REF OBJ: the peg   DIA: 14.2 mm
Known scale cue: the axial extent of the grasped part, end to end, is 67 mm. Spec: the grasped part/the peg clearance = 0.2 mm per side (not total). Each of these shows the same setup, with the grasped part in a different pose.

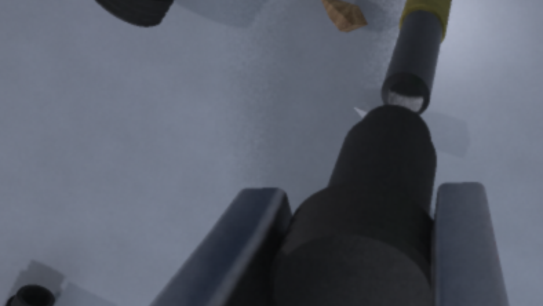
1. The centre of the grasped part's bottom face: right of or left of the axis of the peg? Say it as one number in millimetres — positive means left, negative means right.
0.0
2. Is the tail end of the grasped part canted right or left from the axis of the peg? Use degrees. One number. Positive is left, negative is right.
0
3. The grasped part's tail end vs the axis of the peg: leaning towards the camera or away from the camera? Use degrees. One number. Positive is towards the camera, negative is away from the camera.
0
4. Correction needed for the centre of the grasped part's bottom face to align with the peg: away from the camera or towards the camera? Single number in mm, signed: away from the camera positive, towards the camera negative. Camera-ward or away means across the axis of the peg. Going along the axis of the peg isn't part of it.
0.0
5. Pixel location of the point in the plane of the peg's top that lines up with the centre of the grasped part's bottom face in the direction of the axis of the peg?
(405, 98)

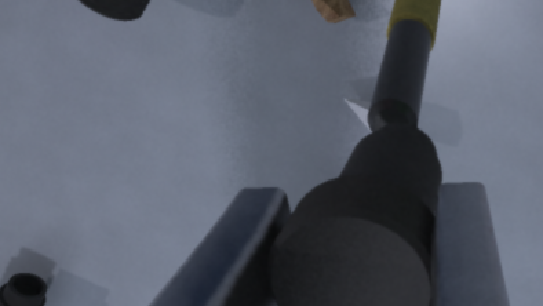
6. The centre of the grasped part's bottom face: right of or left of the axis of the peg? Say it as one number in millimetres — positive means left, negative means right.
-4.4
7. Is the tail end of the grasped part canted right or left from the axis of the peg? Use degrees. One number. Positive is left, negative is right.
4
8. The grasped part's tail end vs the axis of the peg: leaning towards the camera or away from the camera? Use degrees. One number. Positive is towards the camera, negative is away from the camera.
10
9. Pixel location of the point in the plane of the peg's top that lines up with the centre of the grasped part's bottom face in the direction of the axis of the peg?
(407, 126)
